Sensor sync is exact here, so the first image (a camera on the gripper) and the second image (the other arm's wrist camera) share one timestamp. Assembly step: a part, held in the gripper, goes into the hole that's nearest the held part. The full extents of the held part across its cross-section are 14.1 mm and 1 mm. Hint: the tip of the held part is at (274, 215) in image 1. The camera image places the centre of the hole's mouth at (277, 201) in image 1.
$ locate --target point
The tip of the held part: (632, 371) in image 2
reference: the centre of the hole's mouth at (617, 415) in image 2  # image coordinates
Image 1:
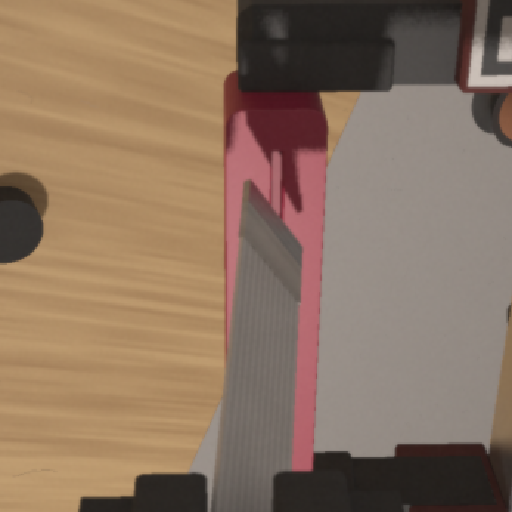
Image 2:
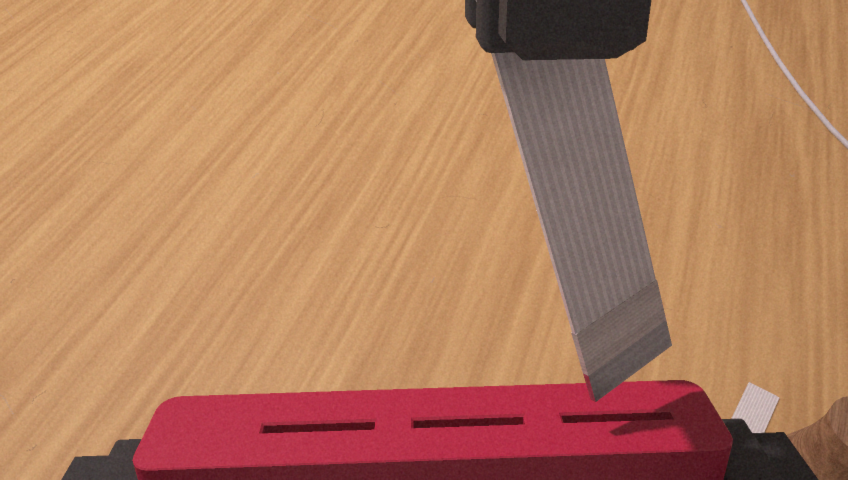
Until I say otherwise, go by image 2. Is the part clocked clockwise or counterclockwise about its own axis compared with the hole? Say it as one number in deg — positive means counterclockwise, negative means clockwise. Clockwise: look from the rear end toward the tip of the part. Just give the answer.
30
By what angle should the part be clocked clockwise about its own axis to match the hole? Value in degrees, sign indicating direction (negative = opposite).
30
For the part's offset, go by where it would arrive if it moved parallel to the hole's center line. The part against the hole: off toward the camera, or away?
away
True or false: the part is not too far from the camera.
False
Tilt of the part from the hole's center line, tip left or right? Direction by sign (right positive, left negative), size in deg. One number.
18
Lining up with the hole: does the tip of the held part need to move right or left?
Left
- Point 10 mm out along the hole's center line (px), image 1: (281, 236)
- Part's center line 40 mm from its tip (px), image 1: (254, 491)
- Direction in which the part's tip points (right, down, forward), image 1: [0.08, -0.71, 0.70]
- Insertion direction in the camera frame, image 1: [-0.03, -0.46, 0.89]
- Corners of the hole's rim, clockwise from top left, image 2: (561, 413), (670, 410), (674, 417), (563, 421)
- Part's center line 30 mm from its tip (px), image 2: (576, 155)
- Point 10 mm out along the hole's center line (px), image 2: (626, 354)
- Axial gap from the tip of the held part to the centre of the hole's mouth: 6.6 mm
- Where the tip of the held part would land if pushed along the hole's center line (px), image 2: (626, 411)
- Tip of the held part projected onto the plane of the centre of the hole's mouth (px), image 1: (271, 192)
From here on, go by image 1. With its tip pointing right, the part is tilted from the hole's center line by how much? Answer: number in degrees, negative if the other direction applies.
8
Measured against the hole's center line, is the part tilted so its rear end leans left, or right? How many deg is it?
Left, 8°
